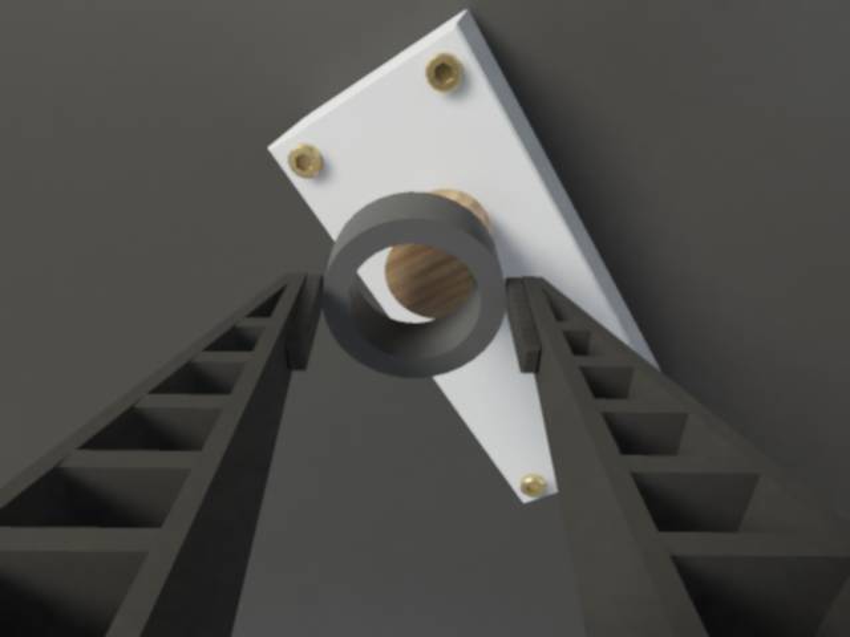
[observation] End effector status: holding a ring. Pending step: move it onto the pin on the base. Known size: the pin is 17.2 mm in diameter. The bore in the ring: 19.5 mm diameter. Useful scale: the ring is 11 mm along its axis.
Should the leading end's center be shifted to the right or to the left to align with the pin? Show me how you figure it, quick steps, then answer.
Leading end at [414, 270], pin at [434, 275]
Gap along the axis ≈ 4.3 mm
Pushed straight on, it lands at [418, 259]
Its miss has a component of 20.0 px to the left
Scale that way ≈ 5.98 px/mm
Offset = 20.0 / 5.98 = 3.3 mm
Final answer: right

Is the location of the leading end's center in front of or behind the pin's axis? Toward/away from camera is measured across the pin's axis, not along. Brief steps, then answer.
Leading end at [414, 270], pin at [434, 275]
Gap along the axis ≈ 4.3 mm
Pushed straight on, it lands at [418, 259]
Its miss has a component of 11.1 px toward the viewer
Scale that way ≈ 5.3 px/mm
Offset = 11.1 / 5.3 = 2.1 mm
Final answer: in front

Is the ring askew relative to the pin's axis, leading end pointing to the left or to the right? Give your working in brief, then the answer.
Leading end at [414, 270]
10 mm back along its center line: [414, 301]
If it were straight, that would be at [404, 301]
The difference has a component of 9.7 px to the right
At about 6.79 px/mm, that's 9.7 / 6.79 = 1.4 mm
Its rear end leans asin(1.4 / 10) = 8° that way, so its leading end points to the left
Final answer: left
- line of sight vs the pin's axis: 28°
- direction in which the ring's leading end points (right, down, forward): [-0.01, -0.52, 0.85]
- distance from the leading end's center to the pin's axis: 3.9 mm
